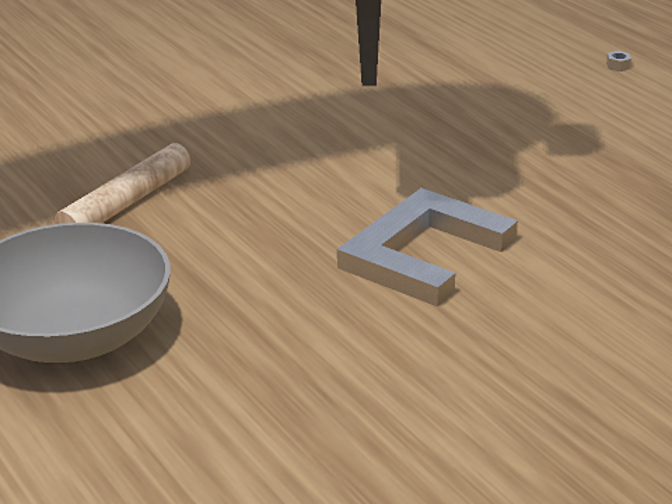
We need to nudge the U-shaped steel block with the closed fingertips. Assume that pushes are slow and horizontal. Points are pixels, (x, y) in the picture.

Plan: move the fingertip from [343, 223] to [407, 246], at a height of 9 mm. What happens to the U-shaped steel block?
It slides, and turns counterclockwise by about 20° (seen from above).
